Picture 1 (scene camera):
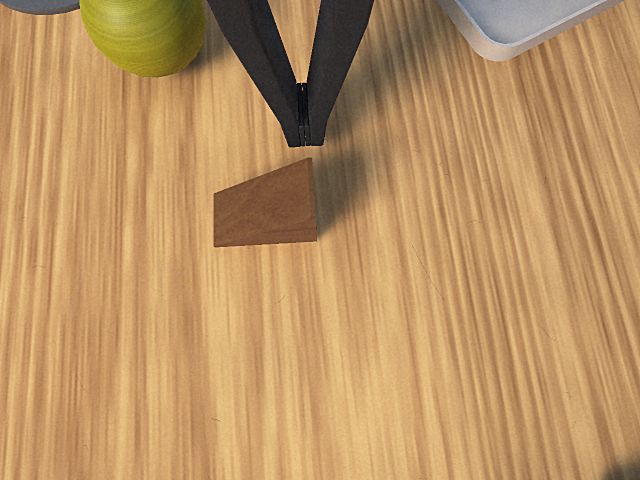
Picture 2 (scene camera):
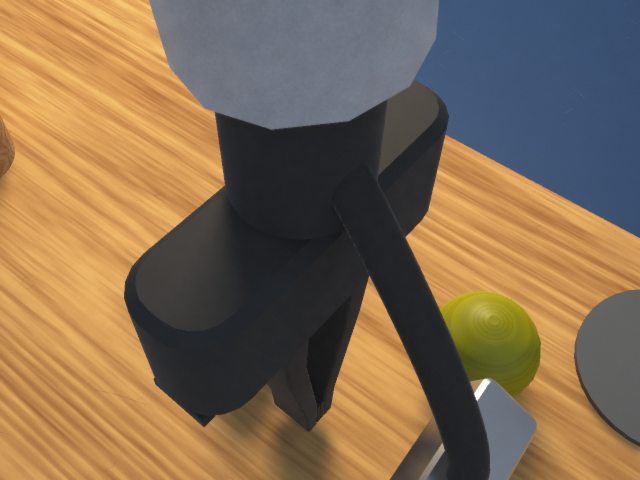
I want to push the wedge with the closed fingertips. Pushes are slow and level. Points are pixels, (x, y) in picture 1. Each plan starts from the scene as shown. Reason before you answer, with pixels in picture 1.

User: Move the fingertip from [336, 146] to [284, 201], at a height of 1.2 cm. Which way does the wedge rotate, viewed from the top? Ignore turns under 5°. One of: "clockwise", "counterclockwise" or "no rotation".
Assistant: Center of mass: [276, 209]
The line of the push goes through the center of mass.
The fingertip meets that side 45° from head-on, so it slides along it, and the force ends up left of the center of mass.
That turns it clockwise.
Answer: clockwise

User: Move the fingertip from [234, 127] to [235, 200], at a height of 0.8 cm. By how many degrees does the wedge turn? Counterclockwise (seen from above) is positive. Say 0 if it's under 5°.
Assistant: Center of mass: [276, 209]
Looking along the push, its line passes 2.1 cm right of the center of mass.
Pushing on the right turns it counterclockwise.
Answer: 34

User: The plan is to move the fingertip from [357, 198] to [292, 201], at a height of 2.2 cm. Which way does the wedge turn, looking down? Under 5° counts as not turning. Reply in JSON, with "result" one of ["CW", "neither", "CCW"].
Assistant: Center of mass: [276, 209]
The line of the push goes through the center of mass.
That leaves almost no lever to turn it.
Answer: {"result": "neither"}

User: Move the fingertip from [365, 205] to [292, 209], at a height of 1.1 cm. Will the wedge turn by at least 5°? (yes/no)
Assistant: Center of mass: [276, 209]
The line of the push goes through the center of mass.
That leaves almost no lever to turn it.
Answer: no

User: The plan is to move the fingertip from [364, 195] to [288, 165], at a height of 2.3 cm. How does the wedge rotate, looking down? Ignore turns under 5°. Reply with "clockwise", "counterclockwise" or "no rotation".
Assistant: Center of mass: [276, 209]
Looking along the push, its line passes 1.9 cm right of the center of mass.
Pushing on the right turns it counterclockwise.
Answer: counterclockwise
